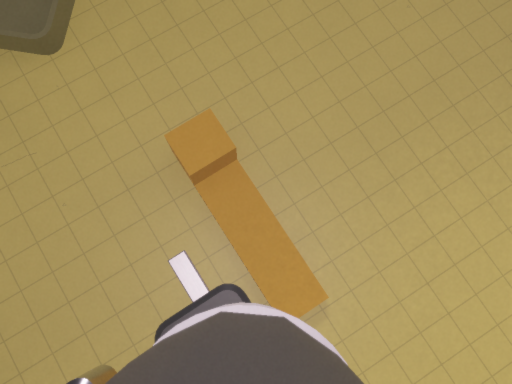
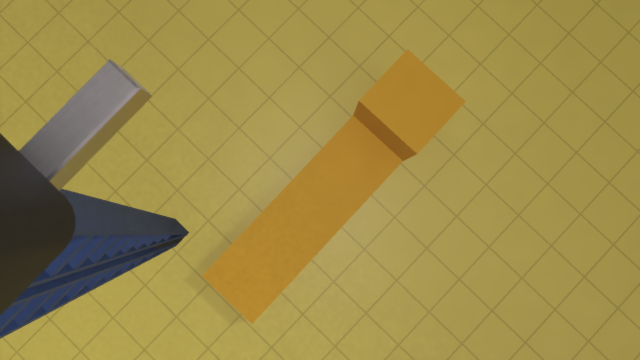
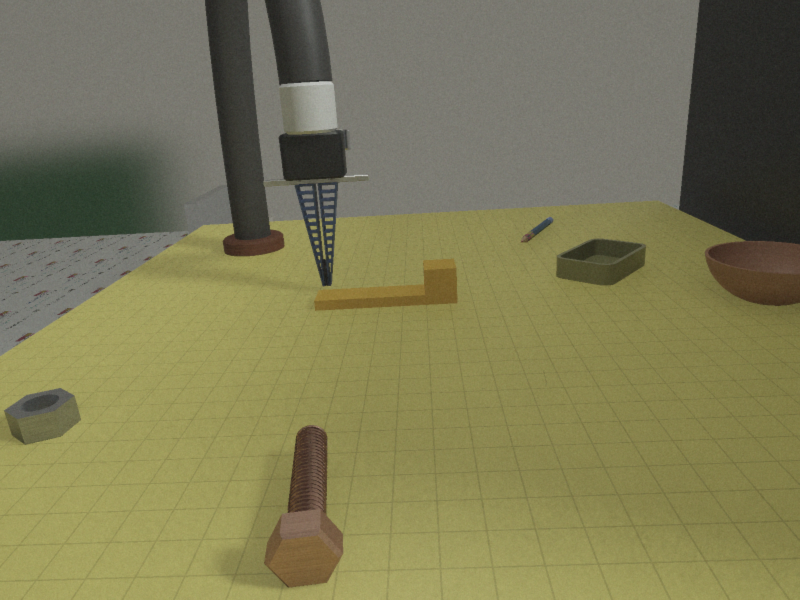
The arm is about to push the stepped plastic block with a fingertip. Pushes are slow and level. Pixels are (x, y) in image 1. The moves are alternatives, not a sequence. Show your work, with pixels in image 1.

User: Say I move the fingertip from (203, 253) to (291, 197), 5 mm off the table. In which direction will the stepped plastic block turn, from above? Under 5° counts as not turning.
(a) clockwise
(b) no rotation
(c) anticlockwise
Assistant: Center of mass: (231, 195)
Looking along the push, its line passes 24 mm right of the center of mass.
Pushing on the right turns it counterclockwise.
Answer: c

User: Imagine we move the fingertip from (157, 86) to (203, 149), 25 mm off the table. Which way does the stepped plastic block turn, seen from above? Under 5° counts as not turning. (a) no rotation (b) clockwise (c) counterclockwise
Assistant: Center of mass: (231, 195)
Looking along the push, its line passes 2 mm left of the center of mass.
That leaves almost no lever to turn it.
Answer: a

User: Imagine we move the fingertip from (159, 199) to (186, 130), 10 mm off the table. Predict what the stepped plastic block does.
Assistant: Center of mass: (231, 195)
Looking along the push, its line passes 48 mm left of the center of mass.
Pushing on the left turns it clockwise.
Answer: It slides, and turns clockwise by about 15° (seen from above).

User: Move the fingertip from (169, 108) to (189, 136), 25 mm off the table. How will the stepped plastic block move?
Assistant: Center of mass: (231, 195)
The line of the push goes through the center of mass.
That leaves almost no lever to turn it.
Answer: It slides along with almost no turn.

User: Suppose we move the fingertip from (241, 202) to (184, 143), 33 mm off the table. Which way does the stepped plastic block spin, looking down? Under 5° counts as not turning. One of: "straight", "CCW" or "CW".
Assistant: Center of mass: (231, 195)
Looking along the push, its line passes 1 mm left of the center of mass.
That leaves almost no lever to turn it.
Answer: straight

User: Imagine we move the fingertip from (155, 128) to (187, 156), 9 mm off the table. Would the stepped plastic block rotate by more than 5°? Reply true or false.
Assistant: Center of mass: (231, 195)
Looking along the push, its line passes 1 mm left of the center of mass.
That leaves almost no lever to turn it.
Answer: false

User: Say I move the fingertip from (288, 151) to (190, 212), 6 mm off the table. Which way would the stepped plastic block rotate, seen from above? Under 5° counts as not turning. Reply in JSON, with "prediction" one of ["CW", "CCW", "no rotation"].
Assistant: Center of mass: (231, 195)
Looking along the push, its line passes 7 mm right of the center of mass.
Pushing on the right turns it counterclockwise.
Answer: {"prediction": "CCW"}

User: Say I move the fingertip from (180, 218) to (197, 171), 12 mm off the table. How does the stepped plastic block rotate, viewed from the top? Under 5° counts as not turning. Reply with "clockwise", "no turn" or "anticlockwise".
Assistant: Center of mass: (231, 195)
Looking along the push, its line passes 29 mm left of the center of mass.
Pushing on the left turns it clockwise.
Answer: clockwise
